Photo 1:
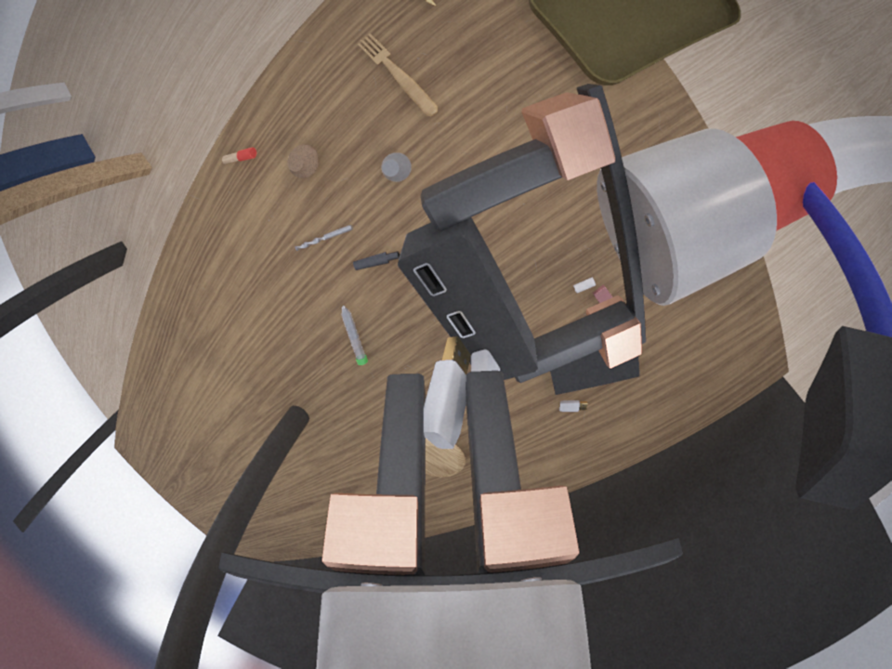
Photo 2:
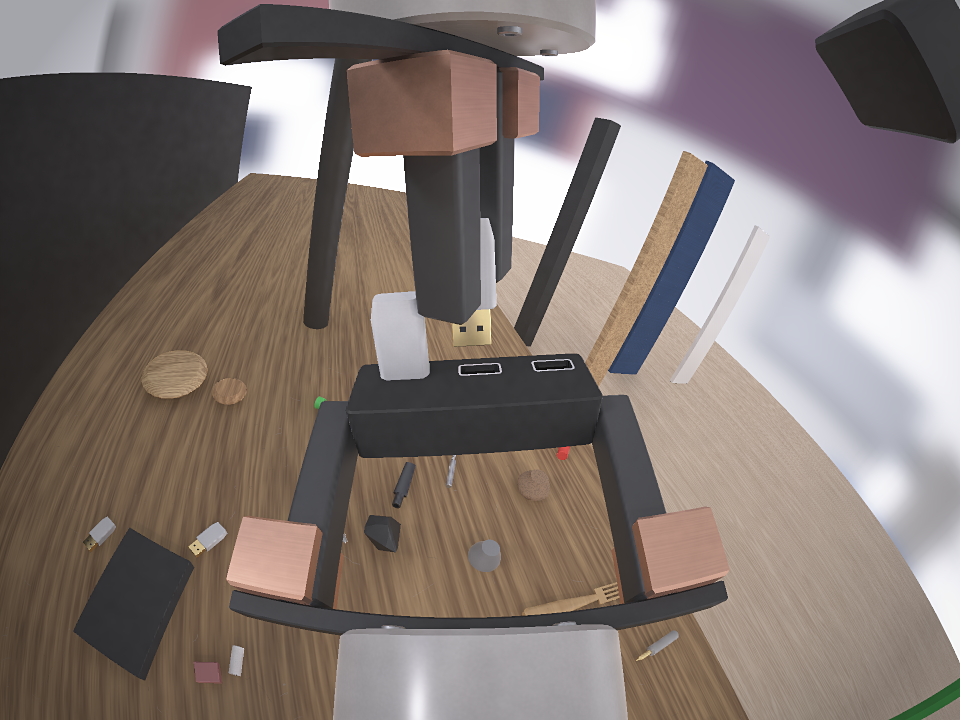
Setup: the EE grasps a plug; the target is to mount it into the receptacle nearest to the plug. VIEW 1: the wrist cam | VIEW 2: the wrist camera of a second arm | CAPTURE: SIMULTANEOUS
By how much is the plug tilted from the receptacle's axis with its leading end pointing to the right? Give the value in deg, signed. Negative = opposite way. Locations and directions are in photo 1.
8
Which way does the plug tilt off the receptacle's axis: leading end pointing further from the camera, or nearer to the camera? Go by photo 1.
Nearer
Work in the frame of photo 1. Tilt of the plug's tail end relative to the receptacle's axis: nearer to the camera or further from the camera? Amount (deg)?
Further, 5 degrees
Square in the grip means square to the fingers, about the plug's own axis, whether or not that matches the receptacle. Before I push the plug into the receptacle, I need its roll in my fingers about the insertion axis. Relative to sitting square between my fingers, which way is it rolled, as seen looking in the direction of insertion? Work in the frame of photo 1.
Counterclockwise
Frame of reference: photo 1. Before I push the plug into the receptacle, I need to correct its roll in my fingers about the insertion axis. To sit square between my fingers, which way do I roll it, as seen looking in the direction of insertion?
Clockwise
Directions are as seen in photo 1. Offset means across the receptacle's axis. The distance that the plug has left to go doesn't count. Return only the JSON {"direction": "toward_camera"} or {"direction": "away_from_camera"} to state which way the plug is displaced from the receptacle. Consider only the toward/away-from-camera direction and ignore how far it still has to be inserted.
{"direction": "away_from_camera"}
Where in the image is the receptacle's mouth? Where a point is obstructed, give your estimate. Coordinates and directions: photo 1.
(461, 324)
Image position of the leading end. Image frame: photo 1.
(459, 346)
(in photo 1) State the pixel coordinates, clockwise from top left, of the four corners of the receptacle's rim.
(447, 316), (459, 312), (474, 333), (462, 336)
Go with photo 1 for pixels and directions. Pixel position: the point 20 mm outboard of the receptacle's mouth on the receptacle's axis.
(458, 364)
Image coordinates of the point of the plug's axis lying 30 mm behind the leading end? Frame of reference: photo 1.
(443, 416)
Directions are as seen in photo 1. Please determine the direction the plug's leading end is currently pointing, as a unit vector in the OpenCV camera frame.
[0.22, -0.77, 0.60]
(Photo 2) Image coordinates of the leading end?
(472, 343)
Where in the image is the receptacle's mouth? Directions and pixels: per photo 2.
(479, 369)
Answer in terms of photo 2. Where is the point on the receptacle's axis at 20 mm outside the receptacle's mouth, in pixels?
(478, 313)
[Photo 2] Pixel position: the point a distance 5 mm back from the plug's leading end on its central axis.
(471, 328)
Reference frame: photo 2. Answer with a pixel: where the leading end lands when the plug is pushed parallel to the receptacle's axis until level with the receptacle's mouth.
(473, 367)
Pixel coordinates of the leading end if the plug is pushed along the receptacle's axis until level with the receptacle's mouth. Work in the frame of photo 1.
(460, 329)
